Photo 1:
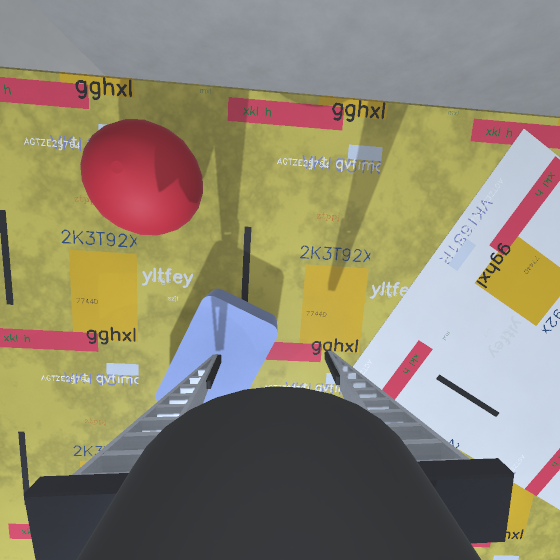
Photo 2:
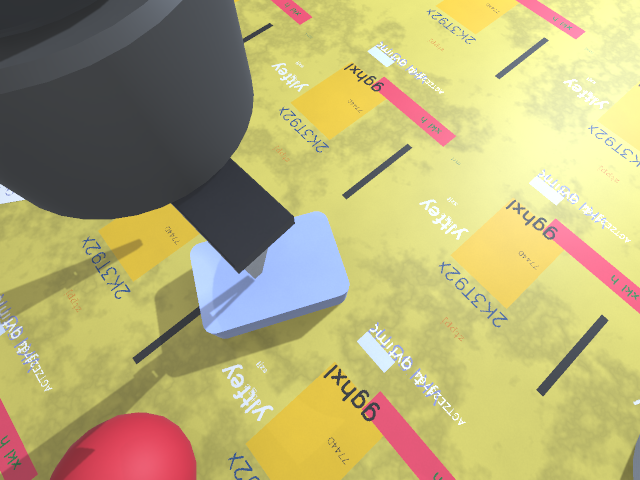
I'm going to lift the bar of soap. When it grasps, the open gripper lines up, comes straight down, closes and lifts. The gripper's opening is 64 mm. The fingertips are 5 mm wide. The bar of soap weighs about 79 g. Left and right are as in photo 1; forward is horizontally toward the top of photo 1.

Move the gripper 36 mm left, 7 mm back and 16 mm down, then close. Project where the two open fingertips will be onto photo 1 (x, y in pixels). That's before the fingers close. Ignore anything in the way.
(172, 358) and (266, 355)

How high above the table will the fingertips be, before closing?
12 mm

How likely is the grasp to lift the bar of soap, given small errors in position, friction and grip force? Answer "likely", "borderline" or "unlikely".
likely

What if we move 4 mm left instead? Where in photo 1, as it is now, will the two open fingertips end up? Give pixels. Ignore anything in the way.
(215, 358) and (318, 355)

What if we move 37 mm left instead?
(161, 358) and (266, 355)
